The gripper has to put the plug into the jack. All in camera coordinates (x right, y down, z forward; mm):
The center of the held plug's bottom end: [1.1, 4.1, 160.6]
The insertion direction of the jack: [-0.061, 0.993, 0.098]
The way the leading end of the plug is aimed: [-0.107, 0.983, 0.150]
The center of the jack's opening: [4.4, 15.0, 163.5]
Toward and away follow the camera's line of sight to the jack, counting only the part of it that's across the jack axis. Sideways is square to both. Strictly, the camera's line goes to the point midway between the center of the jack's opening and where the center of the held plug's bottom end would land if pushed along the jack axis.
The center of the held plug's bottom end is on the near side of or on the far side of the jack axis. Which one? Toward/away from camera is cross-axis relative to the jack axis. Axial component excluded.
Near side
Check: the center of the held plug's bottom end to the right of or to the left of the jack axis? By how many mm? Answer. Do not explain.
Left, 3.9 mm
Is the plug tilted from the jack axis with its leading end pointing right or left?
Left
